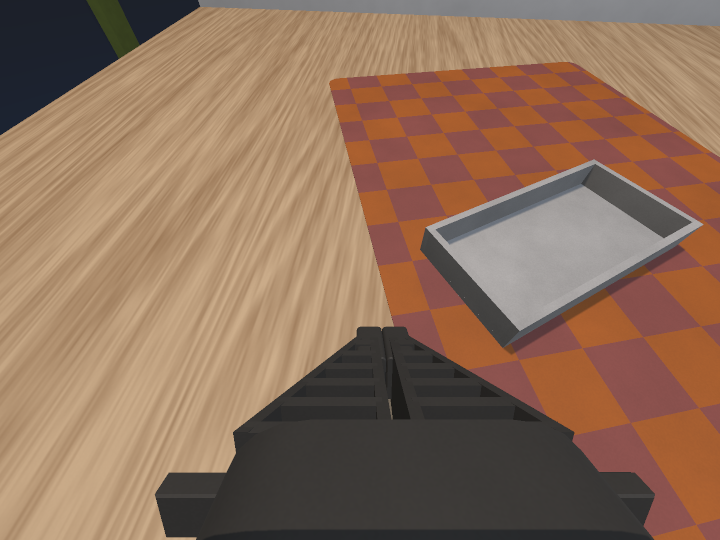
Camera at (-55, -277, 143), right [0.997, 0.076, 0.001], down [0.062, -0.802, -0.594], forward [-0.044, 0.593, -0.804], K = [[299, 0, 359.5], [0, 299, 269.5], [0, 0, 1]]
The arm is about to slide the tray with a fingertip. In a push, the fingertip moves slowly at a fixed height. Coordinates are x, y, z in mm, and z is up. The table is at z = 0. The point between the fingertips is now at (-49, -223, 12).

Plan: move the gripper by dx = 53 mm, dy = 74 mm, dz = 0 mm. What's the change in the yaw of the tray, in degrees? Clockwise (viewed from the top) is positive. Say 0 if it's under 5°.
13
